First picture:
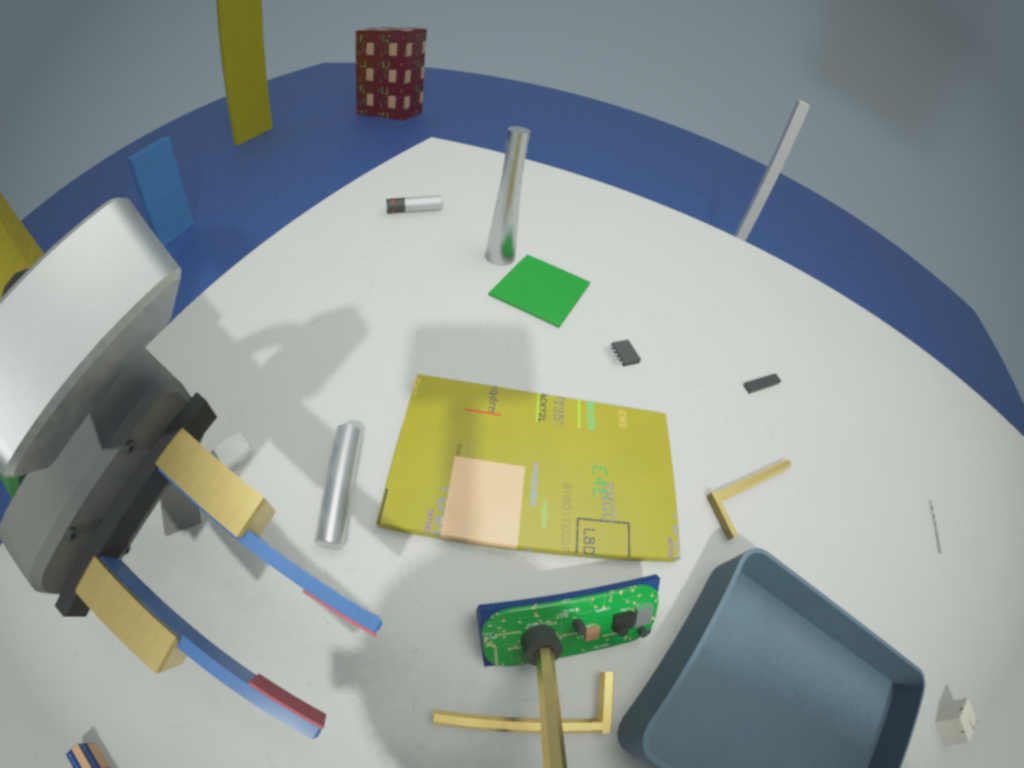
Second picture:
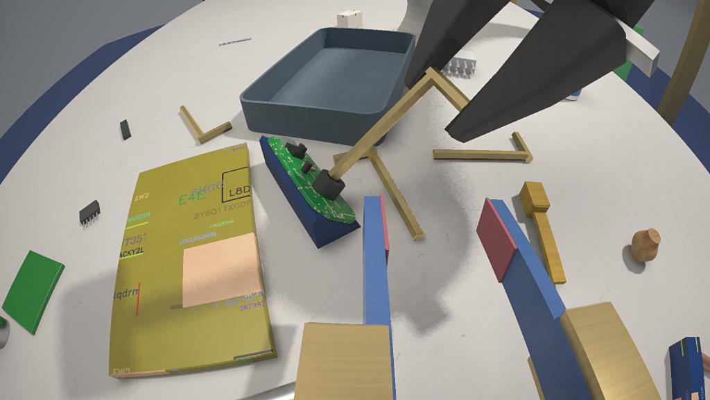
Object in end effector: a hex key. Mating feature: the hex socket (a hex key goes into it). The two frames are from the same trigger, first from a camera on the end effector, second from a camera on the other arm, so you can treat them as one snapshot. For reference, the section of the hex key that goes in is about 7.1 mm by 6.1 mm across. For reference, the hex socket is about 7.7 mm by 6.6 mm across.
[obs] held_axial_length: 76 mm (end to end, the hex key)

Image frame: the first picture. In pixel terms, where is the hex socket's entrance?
(544, 653)
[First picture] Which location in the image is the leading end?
(544, 652)
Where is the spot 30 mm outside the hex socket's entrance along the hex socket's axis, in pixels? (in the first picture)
(567, 707)
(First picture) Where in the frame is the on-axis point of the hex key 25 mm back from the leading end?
(548, 698)
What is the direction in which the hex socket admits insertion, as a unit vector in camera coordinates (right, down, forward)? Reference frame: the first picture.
[-0.20, -0.13, 0.97]
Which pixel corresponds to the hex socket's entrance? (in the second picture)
(333, 177)
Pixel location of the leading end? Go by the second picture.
(332, 176)
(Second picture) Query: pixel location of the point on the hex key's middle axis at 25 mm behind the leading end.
(365, 143)
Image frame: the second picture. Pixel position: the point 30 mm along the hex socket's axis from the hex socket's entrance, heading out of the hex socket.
(366, 132)
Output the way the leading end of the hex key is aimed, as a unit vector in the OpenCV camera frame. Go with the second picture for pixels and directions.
[-0.67, 0.63, 0.40]
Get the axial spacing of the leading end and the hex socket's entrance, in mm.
0.8
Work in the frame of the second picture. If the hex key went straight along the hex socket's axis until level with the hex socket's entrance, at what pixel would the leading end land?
(332, 177)
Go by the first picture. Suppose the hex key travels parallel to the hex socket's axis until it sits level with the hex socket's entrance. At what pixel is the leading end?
(544, 651)
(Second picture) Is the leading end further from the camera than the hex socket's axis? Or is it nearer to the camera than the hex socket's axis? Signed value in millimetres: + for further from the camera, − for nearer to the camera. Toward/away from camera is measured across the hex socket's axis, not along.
-1.0
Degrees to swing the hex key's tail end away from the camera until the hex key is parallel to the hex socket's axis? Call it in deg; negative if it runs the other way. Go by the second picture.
8
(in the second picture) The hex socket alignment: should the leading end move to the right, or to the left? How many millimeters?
0.8 mm right
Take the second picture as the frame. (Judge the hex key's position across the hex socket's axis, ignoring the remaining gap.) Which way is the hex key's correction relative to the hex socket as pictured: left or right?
Right
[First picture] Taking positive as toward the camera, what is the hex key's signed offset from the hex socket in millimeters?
+1.2 mm
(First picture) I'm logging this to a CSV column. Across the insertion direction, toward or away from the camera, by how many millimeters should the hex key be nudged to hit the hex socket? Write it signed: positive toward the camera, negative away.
-1.2
